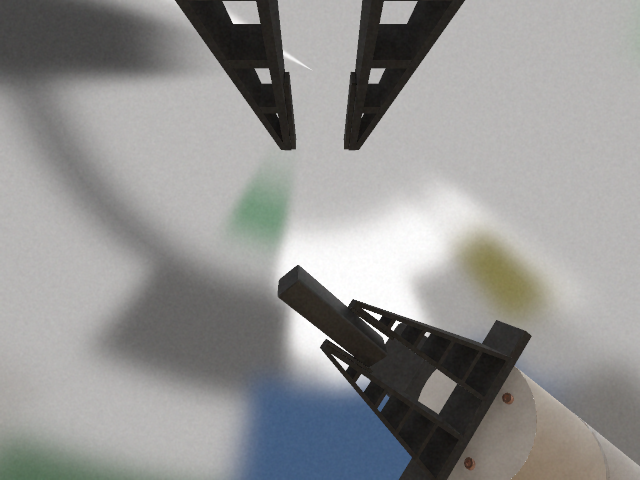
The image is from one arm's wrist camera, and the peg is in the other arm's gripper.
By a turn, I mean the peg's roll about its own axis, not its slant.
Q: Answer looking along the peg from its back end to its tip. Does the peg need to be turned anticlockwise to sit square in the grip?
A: No
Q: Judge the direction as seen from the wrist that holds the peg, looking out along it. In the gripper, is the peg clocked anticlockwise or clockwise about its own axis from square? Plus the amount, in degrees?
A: Anticlockwise, 28°
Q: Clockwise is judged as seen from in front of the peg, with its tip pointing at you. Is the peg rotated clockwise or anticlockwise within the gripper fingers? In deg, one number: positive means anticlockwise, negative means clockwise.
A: -28
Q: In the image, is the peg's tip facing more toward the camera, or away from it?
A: Toward
